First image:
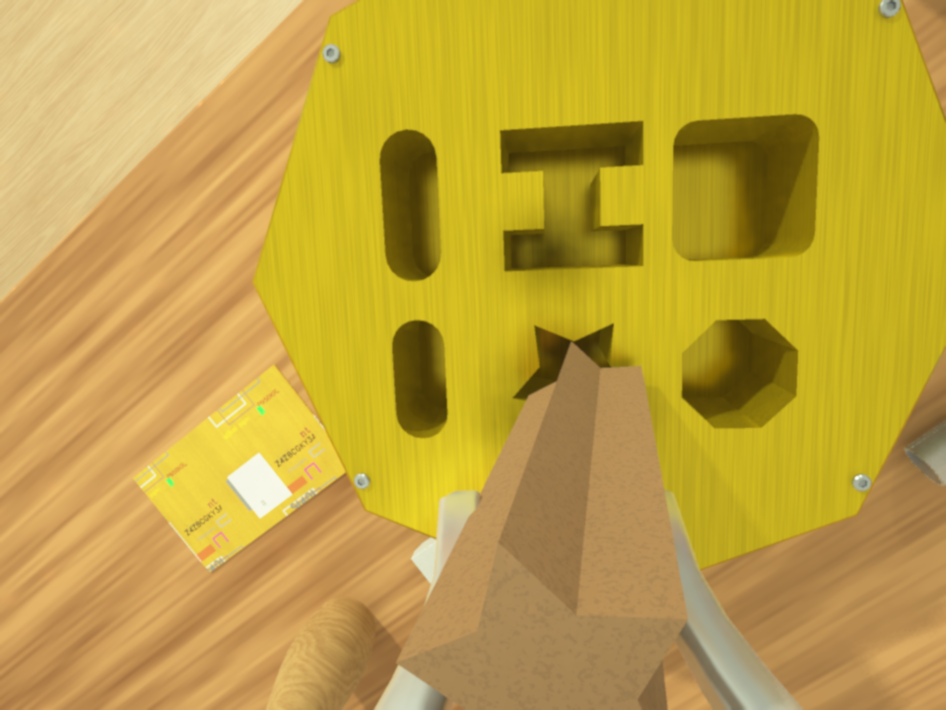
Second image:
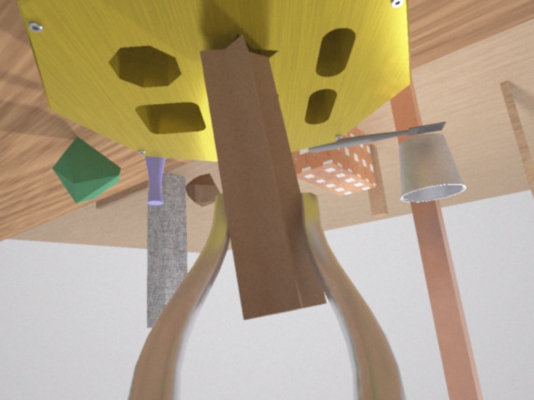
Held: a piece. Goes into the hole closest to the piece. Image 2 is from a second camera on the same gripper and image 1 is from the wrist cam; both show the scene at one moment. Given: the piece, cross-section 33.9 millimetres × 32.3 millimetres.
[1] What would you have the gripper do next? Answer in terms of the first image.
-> Tilt the piece's rear end 6° right and 3° up in the image, pivoting on its leading end. Twist it 20° counterclockwise, as seen from its rear end. Move the piece 4.1 mm left and 5.4 mm up in the image. Then slide it straight in.
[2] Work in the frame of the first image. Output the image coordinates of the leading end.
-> (589, 398)
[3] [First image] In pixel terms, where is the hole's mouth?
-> (574, 377)
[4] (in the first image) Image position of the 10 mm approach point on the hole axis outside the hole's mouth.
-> (576, 384)
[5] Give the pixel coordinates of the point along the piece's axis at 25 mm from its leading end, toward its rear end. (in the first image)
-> (585, 425)
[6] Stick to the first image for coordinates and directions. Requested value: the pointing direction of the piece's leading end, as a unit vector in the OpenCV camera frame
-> [0.22, -0.21, 0.95]
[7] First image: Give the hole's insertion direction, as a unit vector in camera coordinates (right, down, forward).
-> [0.12, -0.16, 0.98]
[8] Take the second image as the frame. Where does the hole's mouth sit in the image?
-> (240, 61)
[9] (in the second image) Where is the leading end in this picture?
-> (232, 62)
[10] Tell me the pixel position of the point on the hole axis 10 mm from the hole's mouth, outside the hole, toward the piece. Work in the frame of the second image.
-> (242, 78)
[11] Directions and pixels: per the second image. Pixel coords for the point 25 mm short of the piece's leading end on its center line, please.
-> (241, 106)
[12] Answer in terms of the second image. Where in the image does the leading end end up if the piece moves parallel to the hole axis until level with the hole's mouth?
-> (232, 54)
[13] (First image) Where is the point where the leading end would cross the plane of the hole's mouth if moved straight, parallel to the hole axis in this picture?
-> (588, 395)
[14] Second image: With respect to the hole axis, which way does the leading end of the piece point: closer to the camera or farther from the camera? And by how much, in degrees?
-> 3° farther
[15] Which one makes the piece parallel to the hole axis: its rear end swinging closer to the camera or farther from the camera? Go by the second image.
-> farther
